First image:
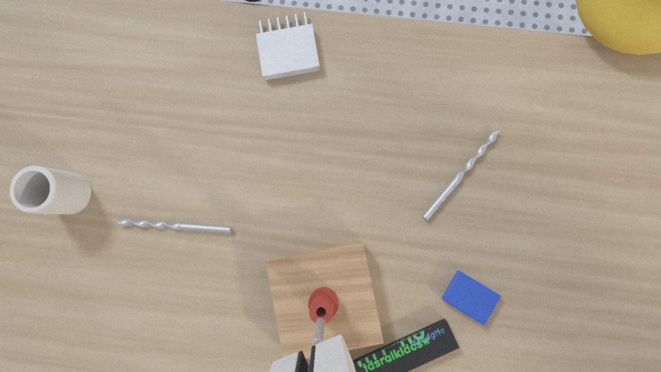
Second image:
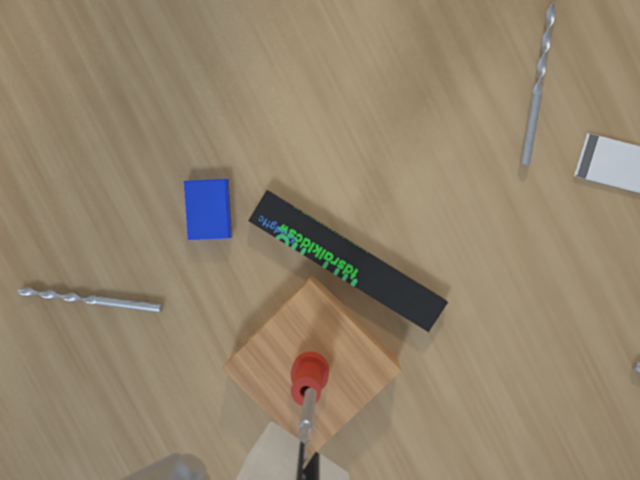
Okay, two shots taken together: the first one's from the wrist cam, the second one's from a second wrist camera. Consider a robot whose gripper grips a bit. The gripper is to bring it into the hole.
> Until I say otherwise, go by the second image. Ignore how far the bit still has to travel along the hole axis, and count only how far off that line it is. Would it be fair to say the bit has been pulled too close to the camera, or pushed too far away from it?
pulled
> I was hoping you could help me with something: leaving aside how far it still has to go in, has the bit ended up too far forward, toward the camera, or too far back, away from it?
forward
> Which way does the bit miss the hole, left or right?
right
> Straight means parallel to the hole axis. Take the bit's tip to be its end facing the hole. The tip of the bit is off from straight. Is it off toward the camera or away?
away
